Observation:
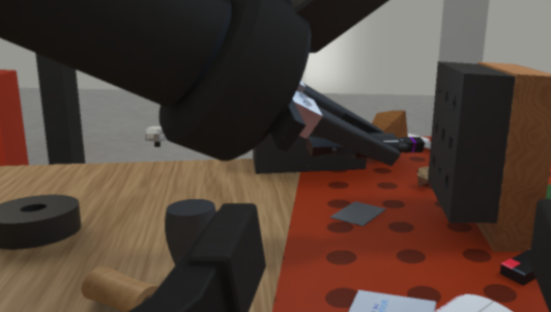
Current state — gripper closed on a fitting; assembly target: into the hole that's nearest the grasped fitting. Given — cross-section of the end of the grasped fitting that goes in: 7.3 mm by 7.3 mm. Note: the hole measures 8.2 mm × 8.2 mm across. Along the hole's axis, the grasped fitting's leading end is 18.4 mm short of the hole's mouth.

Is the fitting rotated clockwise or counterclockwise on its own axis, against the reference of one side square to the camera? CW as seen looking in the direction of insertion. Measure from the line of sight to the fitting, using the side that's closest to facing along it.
clockwise
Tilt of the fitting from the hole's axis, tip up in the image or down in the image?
up
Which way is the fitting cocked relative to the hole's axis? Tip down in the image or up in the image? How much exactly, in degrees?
up, 3 degrees
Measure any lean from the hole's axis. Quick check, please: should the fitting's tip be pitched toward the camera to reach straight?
Yes
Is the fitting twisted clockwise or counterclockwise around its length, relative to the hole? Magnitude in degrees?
Can't tell exactly from this view: probably between 22 degrees clockwise and 20 degrees counterclockwise. I'd look again from closer, or from another side.
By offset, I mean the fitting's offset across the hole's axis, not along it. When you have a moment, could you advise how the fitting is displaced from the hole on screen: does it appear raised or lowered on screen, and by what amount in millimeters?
Lowered, 1.4 mm
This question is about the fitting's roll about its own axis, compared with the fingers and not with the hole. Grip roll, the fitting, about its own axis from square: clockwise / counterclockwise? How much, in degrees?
Hard to tell from this view: probably between 14 degrees clockwise and 28 degrees counterclockwise. A closer look or another angle would help.
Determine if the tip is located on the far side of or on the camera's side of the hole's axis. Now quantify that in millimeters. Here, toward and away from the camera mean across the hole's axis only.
Hard to tell from this view: somewhere between 3.0 mm to the camera's side and 10.0 mm to the far side. I'd look again from closer, or from another side.
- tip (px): (421, 144)
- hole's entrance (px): (450, 143)
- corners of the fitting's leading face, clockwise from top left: (420, 136), (425, 142), (422, 152), (417, 146)
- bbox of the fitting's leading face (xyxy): [417, 136, 425, 152]
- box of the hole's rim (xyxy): [448, 135, 452, 151]
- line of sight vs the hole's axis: 77 degrees
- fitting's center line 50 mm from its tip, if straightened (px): (340, 141)
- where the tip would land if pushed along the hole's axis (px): (450, 145)
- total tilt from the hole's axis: 20 degrees
